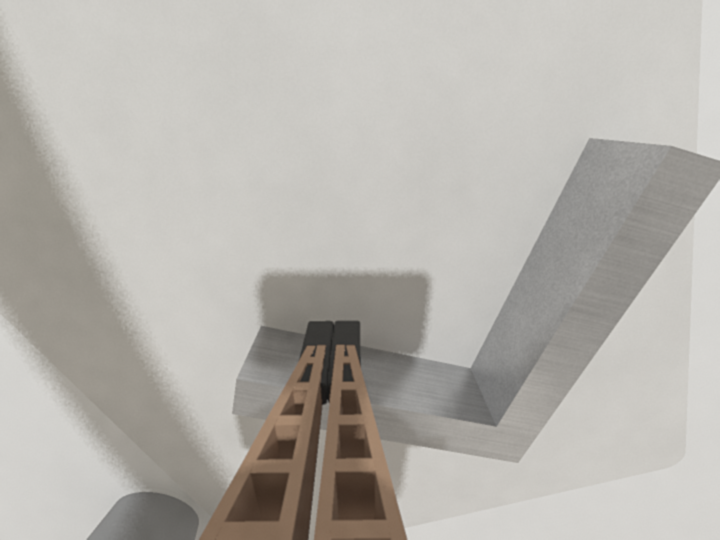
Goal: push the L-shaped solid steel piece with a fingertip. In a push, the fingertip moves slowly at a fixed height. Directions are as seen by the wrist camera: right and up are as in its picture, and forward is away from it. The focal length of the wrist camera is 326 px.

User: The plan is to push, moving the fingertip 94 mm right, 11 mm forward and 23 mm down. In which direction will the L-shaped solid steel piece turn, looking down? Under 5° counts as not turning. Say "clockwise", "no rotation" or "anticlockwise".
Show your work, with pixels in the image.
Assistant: The push goes from (334, 329) to (564, 380).
In the image, it goes mostly right.
The center of mass is at (462, 350). Projected to the push's height, it's at (466, 360).
The push's line passes through the center of mass.
Pushing right, through the center of mass, slides it with almost no turn.
Answer: no rotation

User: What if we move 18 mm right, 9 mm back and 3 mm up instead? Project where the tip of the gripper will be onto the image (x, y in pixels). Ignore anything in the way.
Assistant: (385, 326)
